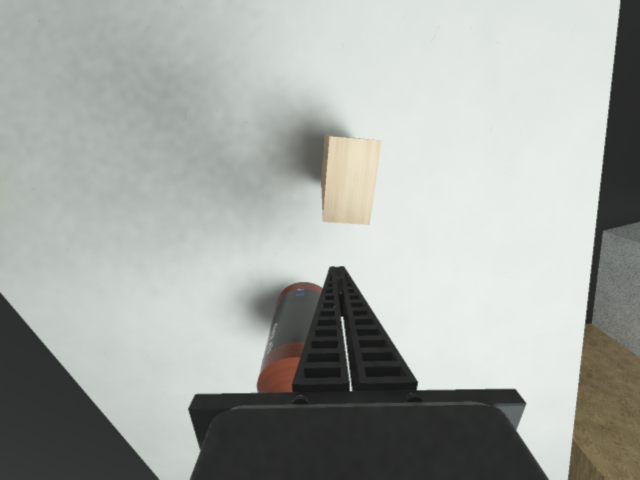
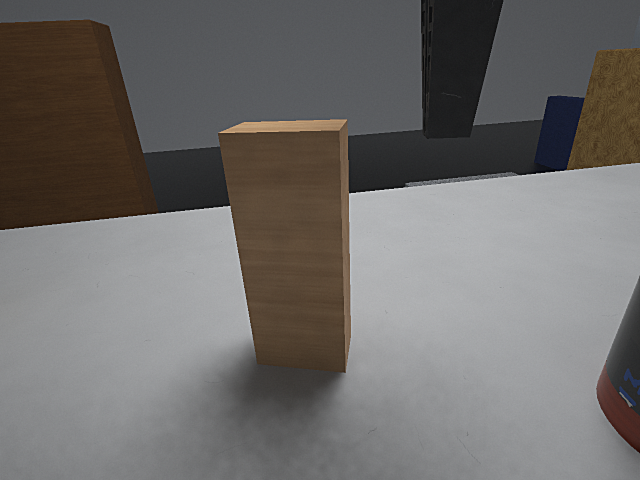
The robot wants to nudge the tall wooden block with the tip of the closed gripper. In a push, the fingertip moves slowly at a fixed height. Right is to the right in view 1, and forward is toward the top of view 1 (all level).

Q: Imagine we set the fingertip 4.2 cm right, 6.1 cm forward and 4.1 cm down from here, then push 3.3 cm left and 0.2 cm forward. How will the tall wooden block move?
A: It starts to tip over.
